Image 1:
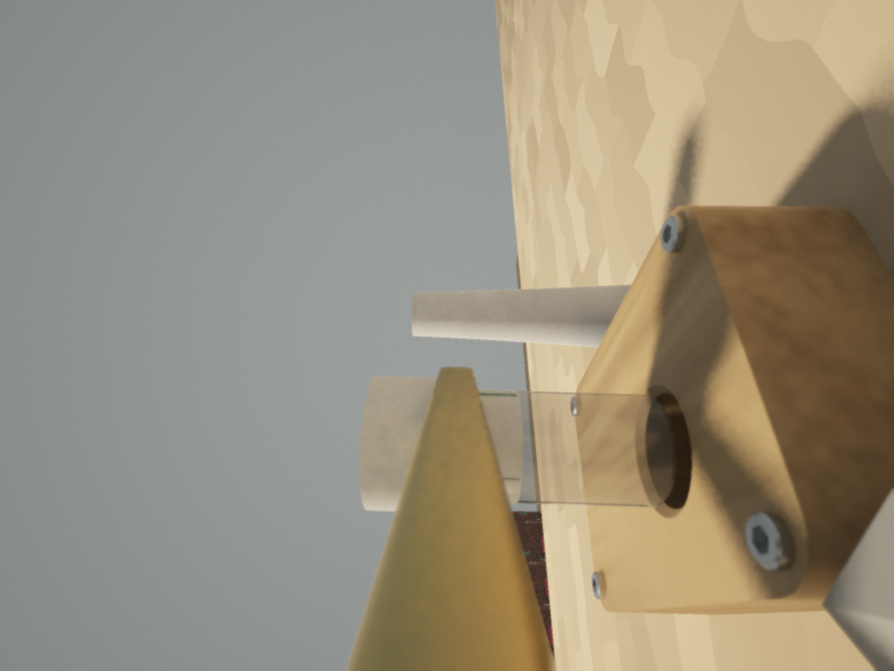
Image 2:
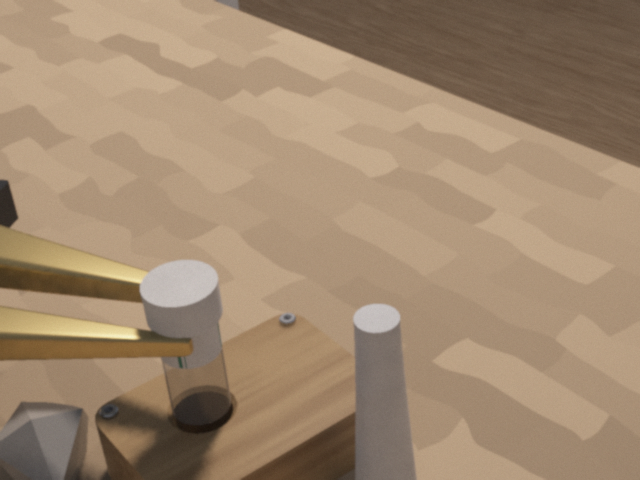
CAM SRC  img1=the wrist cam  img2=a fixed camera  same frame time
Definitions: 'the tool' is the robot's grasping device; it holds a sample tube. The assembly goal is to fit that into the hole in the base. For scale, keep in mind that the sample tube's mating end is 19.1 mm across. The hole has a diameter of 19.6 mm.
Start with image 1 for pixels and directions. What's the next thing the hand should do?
It's lined up and straight, so push it straight in.
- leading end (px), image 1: (653, 449)
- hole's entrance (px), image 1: (659, 449)
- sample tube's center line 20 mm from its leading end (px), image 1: (538, 446)
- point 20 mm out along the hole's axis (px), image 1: (544, 446)
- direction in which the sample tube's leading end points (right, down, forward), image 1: [1.00, 0.03, -0.02]
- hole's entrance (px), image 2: (202, 408)
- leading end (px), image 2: (201, 406)
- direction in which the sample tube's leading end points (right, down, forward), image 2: [0.08, 0.82, 0.56]
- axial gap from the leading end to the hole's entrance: 1.1 mm
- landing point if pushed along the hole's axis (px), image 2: (202, 408)
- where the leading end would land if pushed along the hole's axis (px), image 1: (659, 449)
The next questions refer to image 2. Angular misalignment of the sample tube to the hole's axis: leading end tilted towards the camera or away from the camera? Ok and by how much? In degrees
1 deg away
